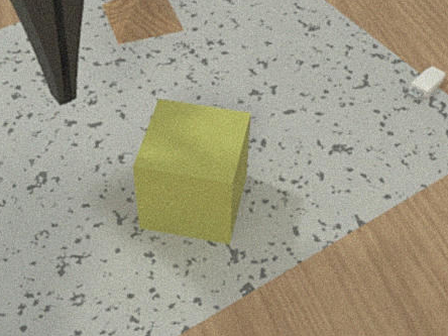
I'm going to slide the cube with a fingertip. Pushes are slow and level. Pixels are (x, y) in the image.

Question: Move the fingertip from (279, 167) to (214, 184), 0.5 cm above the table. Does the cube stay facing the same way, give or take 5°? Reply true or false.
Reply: false
